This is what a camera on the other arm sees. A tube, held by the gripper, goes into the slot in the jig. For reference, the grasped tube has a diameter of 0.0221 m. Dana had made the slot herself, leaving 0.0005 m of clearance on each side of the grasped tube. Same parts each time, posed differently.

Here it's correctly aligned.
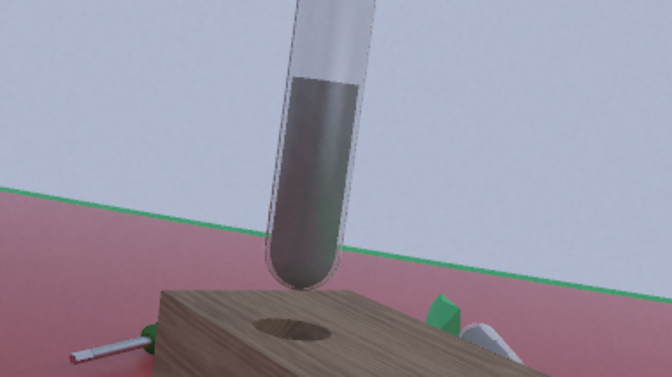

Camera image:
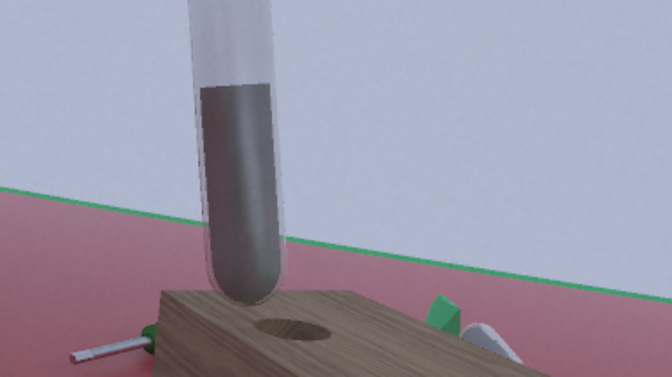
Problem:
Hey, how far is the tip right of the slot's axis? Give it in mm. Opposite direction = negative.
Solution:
-13
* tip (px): (249, 305)
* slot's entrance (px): (292, 329)

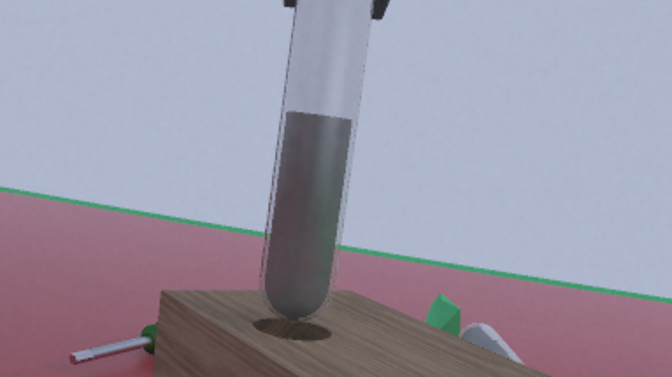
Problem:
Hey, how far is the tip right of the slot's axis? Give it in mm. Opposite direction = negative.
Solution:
0
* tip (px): (291, 319)
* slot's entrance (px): (292, 329)

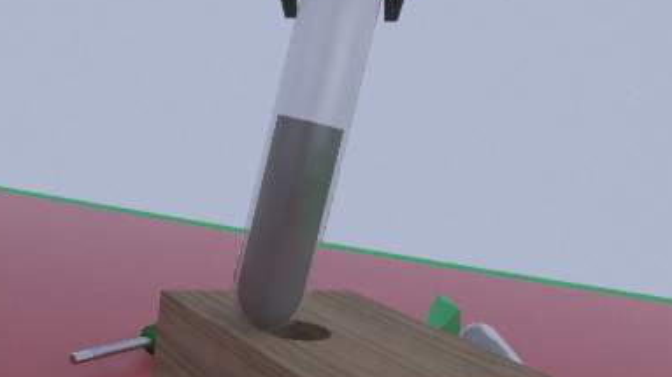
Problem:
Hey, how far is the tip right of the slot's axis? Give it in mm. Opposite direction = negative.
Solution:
-9
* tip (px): (261, 327)
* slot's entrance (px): (292, 329)

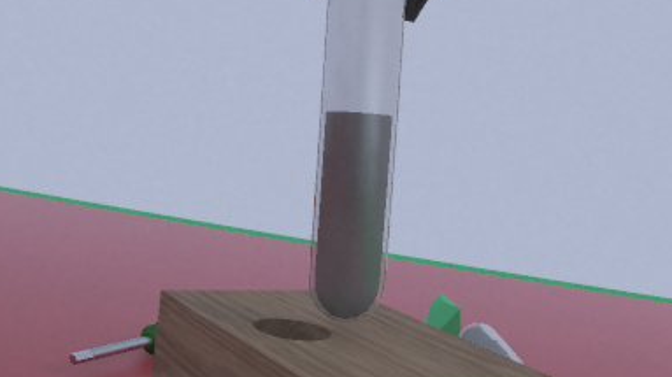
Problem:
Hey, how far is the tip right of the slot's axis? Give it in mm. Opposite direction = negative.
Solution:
14
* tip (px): (343, 320)
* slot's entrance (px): (292, 329)

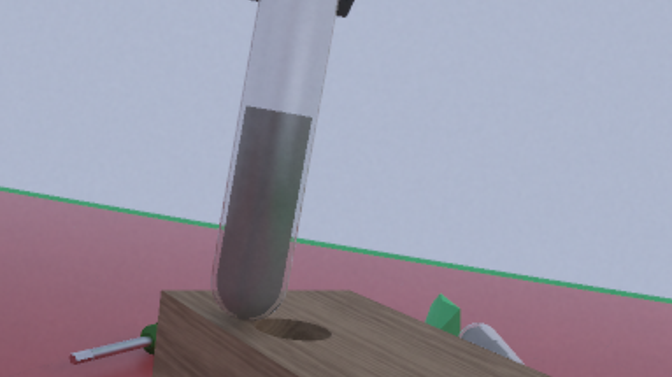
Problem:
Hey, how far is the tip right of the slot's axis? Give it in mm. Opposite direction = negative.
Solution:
-14
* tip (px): (242, 318)
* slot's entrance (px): (292, 329)
